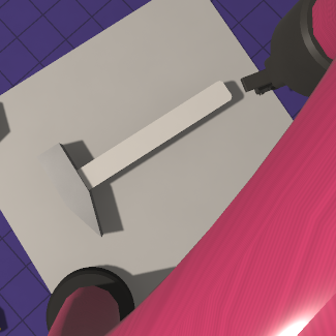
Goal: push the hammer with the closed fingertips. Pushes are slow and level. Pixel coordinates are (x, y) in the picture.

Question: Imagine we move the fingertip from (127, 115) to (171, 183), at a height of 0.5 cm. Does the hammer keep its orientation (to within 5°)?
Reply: No.
